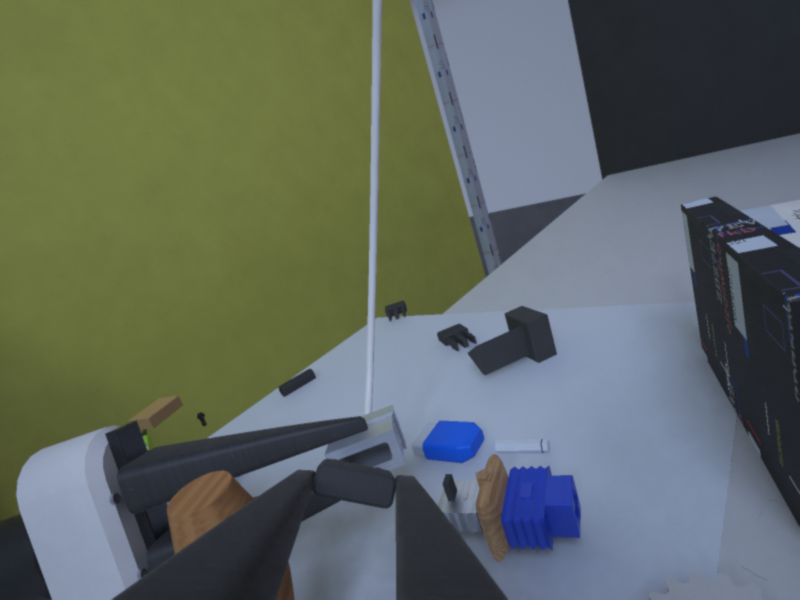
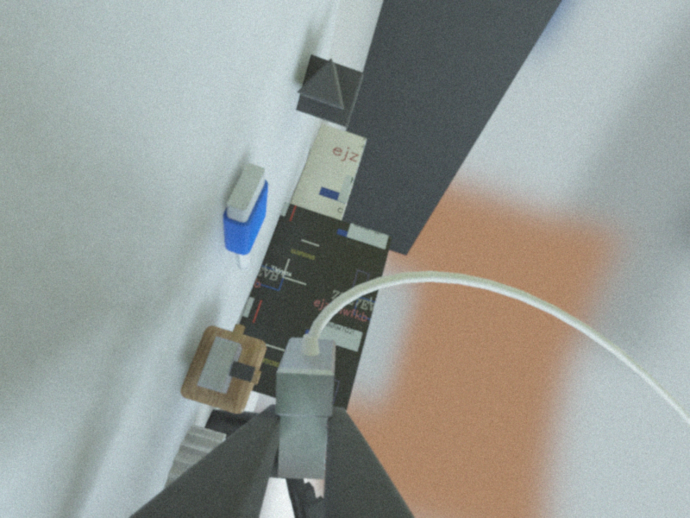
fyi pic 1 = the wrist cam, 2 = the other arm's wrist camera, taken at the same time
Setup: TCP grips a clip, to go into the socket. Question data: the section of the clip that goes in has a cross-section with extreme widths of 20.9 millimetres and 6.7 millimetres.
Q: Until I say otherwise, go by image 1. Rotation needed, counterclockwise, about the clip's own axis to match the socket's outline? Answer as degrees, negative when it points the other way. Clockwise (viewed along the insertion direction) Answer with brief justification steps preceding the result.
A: Across its tip, its midline runs from [331, 467] to [379, 477]
Matched to the socket, that would run from [331, 481] to [378, 463]
So it's rolled about 32° clockwise
Answer: +32
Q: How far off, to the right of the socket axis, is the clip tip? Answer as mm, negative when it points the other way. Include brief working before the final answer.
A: Tip at [355, 472], socket at [365, 459]
Gap along the axis ≈ 11.6 mm
Pushed straight in, it lands at [356, 462]
Its miss has a component of 8.1 px left
Scale that way ≈ 2.47 px/mm
Offset = 8.1 / 2.47 = 3.3 mm
Answer: -3.3
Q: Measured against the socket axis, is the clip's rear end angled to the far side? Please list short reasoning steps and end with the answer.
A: Tip at [355, 472]
30 mm back along its center line: [355, 482]
If it were straight, that would be at [351, 506]
The difference has a component of 23.0 px to the near side
At about 3.14 px/mm, that's 23.0 / 3.14 = 7.3 mm
Its rear end leans asin(7.3 / 30) = 14° that way, so its tip points to the far side
Answer: no
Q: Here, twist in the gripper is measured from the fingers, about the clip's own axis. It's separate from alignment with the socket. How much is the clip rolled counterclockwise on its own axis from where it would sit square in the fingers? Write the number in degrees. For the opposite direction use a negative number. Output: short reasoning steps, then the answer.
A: Across its tip, its midline runs from [331, 467] to [379, 477]
Square in the fingers, that would run from [330, 471] to [380, 473]
So it's rolled about 8° clockwise
Answer: -8
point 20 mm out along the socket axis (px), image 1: [363, 477]
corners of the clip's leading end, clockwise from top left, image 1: [333, 458], [381, 467], [377, 486], [329, 476]
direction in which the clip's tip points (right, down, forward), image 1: [-0.08, 0.24, 0.97]
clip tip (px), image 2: [303, 487]
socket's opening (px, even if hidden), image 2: [304, 452]
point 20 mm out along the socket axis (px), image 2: [302, 502]
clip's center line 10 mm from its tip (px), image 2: [308, 510]
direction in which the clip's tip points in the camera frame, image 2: [-0.16, -0.96, -0.25]
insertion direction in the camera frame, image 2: [0.06, -0.99, -0.13]
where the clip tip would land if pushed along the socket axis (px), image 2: [304, 458]
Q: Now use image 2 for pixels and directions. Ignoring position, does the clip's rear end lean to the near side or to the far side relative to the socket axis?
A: far side
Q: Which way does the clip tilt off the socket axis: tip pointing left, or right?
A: left
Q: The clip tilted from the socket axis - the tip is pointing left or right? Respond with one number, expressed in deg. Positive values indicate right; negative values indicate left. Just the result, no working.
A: -13
